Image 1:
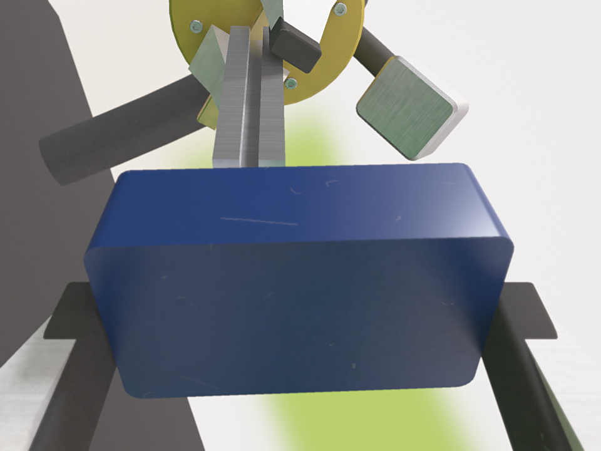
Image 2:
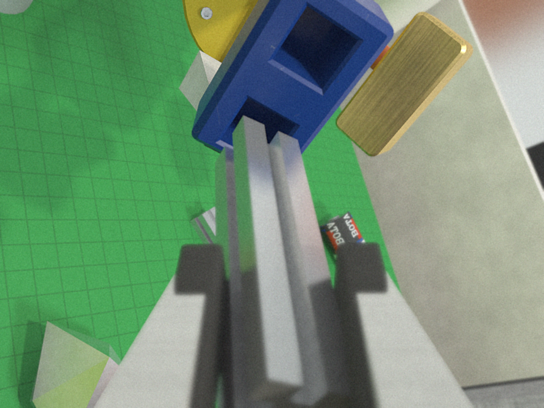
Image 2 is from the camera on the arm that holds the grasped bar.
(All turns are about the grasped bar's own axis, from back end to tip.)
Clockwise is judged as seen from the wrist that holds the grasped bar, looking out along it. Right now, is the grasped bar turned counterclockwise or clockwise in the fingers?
clockwise
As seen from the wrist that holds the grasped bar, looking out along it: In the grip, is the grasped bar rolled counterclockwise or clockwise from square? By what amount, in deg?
clockwise, 31.3°
